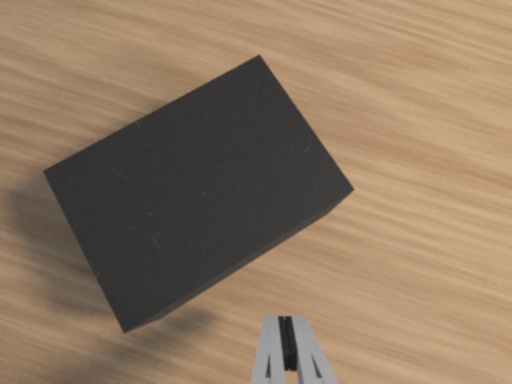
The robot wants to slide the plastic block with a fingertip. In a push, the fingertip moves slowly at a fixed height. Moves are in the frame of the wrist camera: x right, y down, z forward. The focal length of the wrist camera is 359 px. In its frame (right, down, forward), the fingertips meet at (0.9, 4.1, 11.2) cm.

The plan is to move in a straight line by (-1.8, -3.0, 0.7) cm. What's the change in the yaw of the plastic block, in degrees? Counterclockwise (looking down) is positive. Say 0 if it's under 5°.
0

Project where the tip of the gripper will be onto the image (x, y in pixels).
(229, 226)

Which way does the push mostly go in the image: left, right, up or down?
up

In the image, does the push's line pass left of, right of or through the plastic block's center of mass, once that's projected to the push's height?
Through it
